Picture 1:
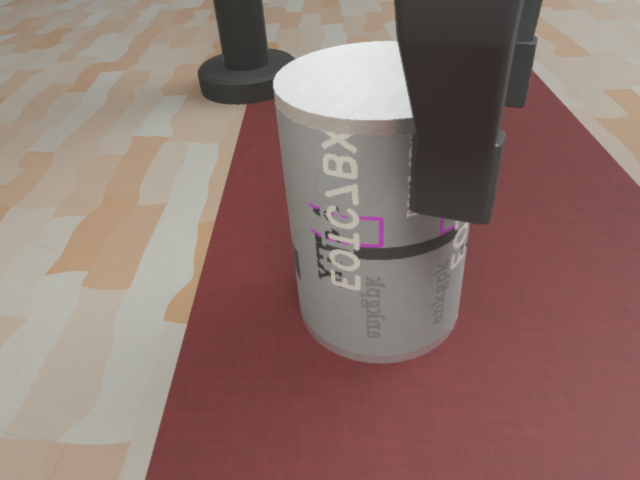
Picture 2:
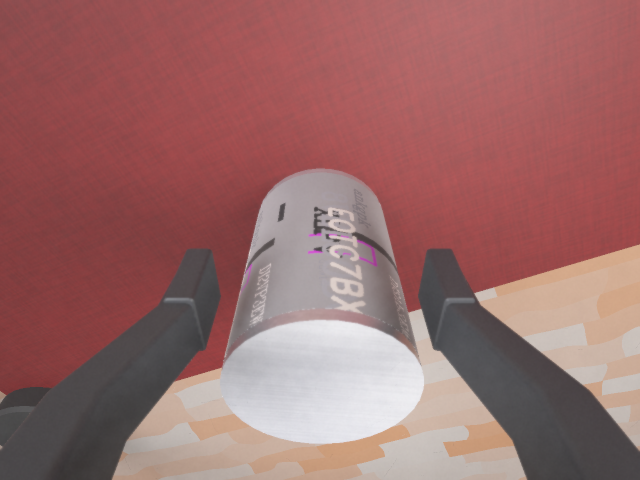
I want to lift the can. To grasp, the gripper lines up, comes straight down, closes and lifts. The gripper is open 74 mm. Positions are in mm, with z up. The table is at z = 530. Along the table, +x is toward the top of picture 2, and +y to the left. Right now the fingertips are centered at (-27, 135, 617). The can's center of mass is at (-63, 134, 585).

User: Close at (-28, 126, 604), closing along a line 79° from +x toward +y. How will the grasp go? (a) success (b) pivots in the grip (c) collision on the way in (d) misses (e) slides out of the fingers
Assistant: e

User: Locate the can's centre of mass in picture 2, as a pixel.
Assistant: (321, 289)
